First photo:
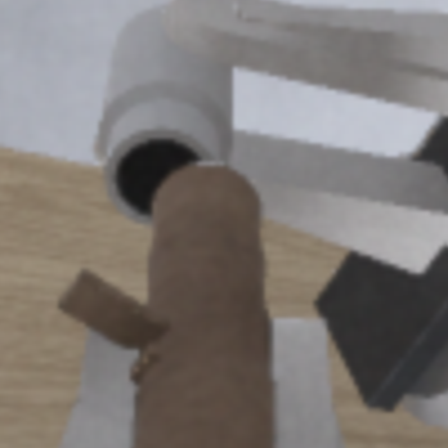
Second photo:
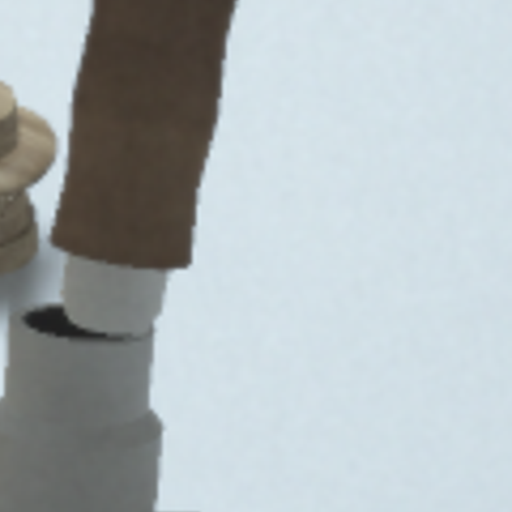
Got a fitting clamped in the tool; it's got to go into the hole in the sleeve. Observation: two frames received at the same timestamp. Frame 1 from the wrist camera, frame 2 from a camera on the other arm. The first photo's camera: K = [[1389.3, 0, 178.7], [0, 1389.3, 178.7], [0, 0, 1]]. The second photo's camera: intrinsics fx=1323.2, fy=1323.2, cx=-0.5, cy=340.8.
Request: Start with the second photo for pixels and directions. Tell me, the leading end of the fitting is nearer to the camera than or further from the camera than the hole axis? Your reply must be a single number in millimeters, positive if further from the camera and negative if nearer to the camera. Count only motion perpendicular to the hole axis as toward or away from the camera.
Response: -4.6
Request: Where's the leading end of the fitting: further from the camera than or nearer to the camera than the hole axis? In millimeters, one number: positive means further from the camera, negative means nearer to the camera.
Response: -4.6
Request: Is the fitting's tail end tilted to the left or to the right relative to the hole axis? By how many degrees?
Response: 5° right
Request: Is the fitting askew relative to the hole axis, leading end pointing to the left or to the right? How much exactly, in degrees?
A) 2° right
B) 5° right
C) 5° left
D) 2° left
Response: C
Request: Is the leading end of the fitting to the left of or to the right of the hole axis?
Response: Right
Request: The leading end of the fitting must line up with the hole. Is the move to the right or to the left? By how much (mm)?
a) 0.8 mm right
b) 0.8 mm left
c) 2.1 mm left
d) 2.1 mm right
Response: c
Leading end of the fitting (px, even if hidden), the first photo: (207, 189)
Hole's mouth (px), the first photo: (161, 179)
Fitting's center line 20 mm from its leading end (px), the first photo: (206, 276)
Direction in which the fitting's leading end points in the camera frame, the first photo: [0.02, -0.41, 0.91]
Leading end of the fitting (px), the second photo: (107, 324)
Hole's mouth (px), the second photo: (81, 322)
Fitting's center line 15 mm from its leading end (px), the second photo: (138, 142)
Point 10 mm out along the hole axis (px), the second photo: (90, 208)
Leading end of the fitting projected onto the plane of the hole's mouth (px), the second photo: (105, 339)
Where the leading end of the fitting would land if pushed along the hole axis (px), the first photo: (207, 183)
